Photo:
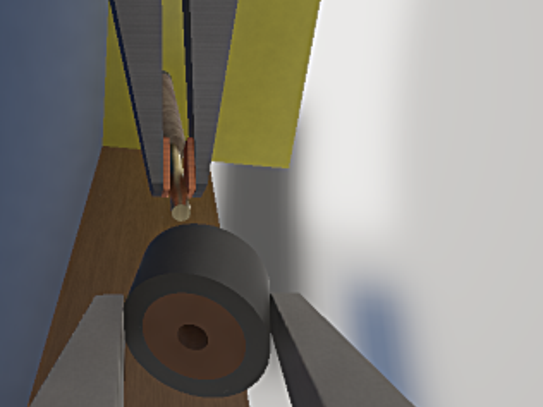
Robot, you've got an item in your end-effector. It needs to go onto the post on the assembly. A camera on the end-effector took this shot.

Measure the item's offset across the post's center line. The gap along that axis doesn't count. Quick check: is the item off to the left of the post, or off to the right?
It's off to the right.
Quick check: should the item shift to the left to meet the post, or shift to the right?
It should shift to the left.
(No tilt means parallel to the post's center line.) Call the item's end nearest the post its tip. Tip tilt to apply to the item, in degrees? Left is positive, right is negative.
+15°
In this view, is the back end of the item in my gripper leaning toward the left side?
Yes
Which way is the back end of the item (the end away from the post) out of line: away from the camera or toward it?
Toward it
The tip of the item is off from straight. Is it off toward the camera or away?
away
